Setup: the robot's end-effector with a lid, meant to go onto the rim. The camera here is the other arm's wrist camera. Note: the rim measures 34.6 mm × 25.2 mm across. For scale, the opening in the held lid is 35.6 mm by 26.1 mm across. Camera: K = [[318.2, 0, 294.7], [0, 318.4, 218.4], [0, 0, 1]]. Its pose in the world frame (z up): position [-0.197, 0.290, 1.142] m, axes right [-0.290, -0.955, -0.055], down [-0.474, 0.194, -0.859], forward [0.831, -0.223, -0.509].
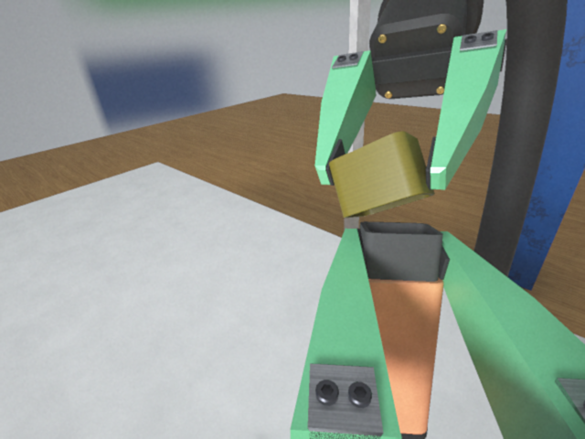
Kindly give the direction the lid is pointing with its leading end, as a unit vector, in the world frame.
[-0.63, -0.02, -0.77]
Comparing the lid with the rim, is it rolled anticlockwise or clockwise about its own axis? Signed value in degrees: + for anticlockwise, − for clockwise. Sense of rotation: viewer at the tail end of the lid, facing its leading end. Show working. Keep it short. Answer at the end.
Across its leading end, its midline runs from [353, 217] to [430, 193]
Matched to the rim, that would run from [348, 216] to [429, 196]
So it's rolled about 31° clockwise
Answer: -31
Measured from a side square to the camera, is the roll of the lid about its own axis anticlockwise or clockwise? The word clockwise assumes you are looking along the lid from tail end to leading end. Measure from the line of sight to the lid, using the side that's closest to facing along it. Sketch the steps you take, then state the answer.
Across its leading end, its midline runs from [353, 217] to [430, 193]
Square to the camera, that would run from [349, 217] to [431, 194]
So it's rolled about 19° clockwise
Answer: Clockwise
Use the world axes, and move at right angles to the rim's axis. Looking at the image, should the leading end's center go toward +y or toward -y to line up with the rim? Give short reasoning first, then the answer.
Move to the right ≈ 5.3 mm, along [-0.56, -0.83, 0.03]
Move away from the viewer ≈ 1.1 mm, along [0.78, -0.53, -0.33]
y: 5.3 × -0.83 + 1.1 × -0.53 = -5.0 mm
Answer: -y
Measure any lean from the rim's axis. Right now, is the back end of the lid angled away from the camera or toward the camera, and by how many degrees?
Away from the camera, 14 degrees
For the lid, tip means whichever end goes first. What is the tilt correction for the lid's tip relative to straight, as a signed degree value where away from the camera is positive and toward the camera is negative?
+14°
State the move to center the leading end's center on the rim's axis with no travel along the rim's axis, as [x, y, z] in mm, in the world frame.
[-2.1, -5.0, -0.2]
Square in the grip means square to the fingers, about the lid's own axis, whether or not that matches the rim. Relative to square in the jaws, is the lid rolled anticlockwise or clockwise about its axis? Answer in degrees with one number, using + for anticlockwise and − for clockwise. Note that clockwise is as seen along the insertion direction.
-9
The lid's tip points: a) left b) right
b
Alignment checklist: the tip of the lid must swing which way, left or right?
left
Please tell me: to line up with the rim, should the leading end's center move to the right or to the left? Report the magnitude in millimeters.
5.3 mm right
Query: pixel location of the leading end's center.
[388, 206]
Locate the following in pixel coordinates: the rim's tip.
[398, 227]
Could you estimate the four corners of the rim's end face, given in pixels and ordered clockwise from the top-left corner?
[359, 221], [426, 223], [445, 235], [366, 232]
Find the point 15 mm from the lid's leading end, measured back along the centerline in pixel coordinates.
[380, 176]
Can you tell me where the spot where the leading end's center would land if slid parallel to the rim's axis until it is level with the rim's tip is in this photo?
[387, 227]
